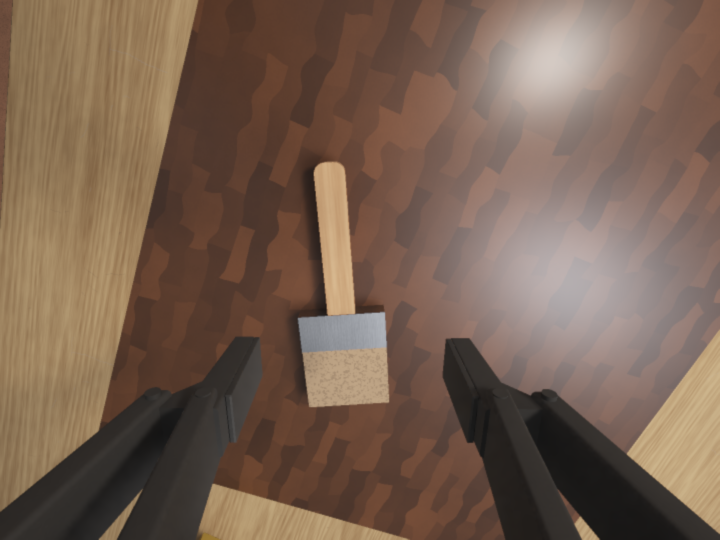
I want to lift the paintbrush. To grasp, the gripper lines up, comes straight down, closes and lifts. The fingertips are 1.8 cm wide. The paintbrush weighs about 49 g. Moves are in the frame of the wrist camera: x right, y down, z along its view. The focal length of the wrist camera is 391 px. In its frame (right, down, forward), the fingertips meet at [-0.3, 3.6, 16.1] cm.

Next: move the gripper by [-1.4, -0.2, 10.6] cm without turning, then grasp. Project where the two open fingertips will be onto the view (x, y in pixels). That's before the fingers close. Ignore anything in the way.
[279, 318] and [389, 319]

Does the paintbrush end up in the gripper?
Yes
